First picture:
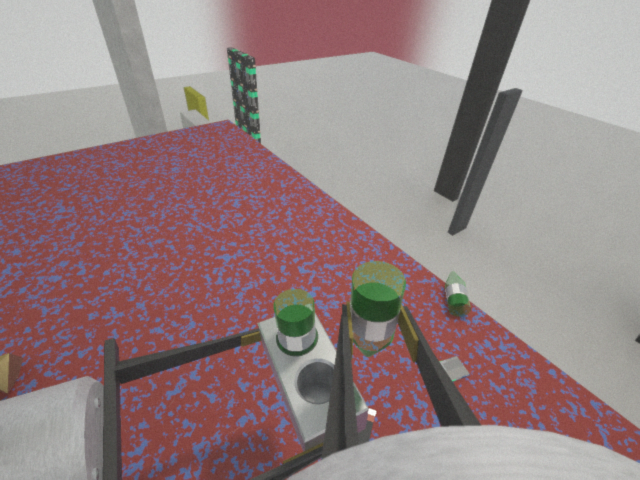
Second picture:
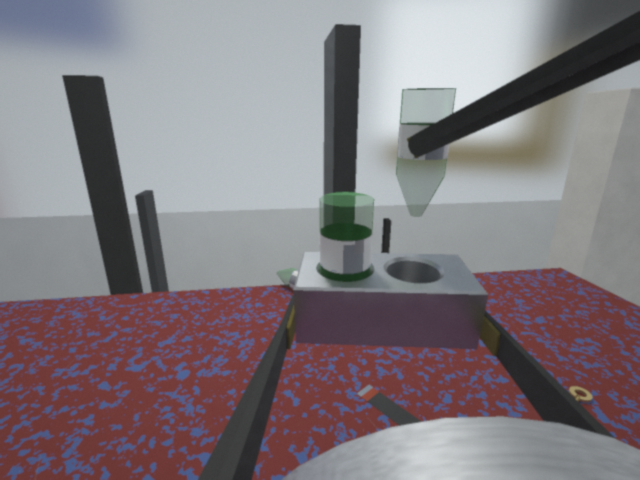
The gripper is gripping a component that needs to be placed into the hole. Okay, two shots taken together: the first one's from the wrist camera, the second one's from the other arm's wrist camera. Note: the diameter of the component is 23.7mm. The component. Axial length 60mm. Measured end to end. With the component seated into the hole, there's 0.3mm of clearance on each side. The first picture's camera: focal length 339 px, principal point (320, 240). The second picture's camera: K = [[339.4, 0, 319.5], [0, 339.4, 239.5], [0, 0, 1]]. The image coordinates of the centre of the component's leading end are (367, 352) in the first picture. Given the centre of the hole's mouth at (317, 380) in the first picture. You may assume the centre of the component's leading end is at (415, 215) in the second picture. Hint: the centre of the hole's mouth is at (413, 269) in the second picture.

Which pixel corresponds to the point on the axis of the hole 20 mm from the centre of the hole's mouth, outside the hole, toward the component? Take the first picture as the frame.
(317, 362)

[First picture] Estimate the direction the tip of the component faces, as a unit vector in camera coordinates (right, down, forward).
[0.01, 0.75, 0.66]

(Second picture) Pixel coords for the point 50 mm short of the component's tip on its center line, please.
(426, 112)

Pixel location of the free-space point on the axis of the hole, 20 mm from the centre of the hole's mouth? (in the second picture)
(417, 228)

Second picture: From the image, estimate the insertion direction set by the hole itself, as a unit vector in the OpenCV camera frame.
[0.01, 0.93, 0.37]

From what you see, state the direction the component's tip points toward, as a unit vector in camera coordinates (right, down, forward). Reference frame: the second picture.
[0.01, 0.93, 0.37]

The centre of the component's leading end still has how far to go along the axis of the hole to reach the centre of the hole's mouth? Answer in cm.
1.7 cm

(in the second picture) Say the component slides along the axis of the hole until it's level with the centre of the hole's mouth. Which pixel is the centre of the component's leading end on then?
(412, 245)

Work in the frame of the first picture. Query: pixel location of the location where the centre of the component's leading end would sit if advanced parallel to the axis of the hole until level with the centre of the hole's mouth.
(365, 367)

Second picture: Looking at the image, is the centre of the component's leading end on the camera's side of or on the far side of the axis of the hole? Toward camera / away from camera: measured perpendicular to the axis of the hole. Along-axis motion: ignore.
far side

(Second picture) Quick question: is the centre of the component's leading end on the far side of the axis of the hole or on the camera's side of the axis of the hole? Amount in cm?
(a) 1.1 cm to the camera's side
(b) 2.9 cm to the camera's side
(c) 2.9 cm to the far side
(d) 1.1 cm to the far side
c

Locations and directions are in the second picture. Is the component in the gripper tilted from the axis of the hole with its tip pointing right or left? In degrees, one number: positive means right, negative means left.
0
